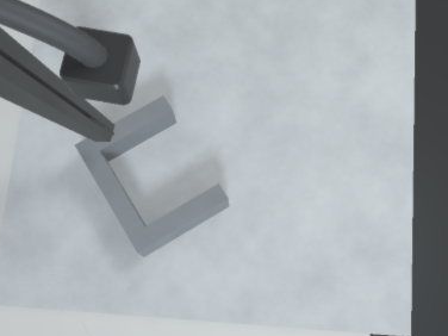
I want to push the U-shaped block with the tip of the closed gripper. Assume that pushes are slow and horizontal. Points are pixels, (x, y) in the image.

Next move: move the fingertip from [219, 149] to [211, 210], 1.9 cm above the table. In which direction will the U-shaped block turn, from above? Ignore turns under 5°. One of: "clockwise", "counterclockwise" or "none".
clockwise
